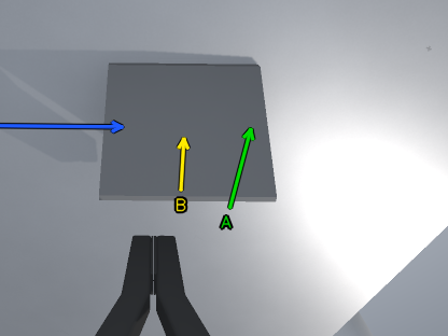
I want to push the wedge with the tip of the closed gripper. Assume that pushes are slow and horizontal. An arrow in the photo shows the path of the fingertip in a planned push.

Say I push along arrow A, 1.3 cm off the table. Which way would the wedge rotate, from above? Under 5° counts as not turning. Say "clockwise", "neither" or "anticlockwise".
anticlockwise
